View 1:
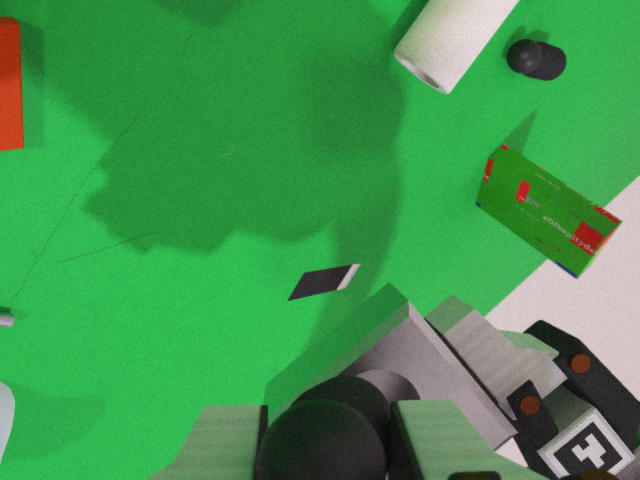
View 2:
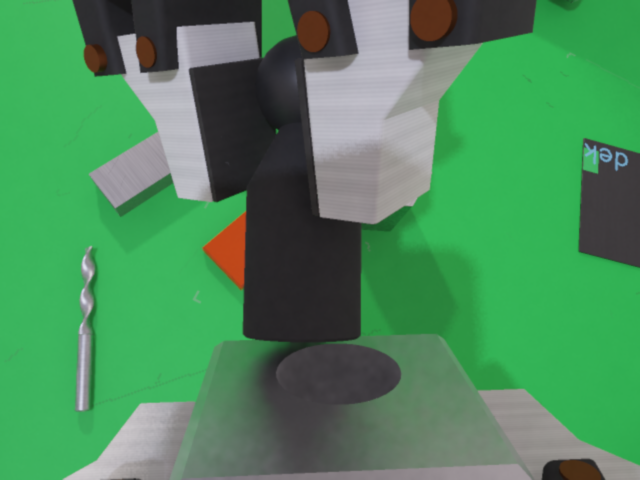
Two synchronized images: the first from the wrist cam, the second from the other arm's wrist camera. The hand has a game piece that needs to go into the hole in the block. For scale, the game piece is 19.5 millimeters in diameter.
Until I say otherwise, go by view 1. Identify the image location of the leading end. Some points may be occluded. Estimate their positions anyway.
(347,422)
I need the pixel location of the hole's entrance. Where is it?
(378,412)
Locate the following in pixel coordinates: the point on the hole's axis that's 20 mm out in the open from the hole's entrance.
(395,458)
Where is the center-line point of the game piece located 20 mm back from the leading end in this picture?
(337,438)
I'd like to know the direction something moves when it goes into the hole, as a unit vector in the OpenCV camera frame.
[-0.05, -0.09, 0.99]
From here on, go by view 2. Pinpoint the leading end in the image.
(301,336)
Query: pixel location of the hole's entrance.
(338,370)
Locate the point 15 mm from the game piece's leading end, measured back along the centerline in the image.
(303,246)
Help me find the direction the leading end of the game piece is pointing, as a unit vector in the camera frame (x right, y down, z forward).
[-0.01, 1.00, -0.10]
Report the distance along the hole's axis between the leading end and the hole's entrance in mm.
3.9 mm
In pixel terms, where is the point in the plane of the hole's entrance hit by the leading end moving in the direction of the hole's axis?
(302,358)
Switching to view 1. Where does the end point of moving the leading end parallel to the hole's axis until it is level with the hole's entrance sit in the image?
(345,414)
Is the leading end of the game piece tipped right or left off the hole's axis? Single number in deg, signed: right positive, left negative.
5
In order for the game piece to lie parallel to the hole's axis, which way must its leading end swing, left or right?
left
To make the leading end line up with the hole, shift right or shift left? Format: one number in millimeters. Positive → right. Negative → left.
7.0
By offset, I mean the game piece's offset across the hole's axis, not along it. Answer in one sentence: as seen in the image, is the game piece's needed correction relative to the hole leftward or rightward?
Its needed correction is rightward.
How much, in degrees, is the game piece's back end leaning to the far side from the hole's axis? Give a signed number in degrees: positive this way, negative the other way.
-19
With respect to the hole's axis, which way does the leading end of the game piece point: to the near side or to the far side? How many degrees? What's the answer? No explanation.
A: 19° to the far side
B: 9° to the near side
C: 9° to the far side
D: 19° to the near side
A
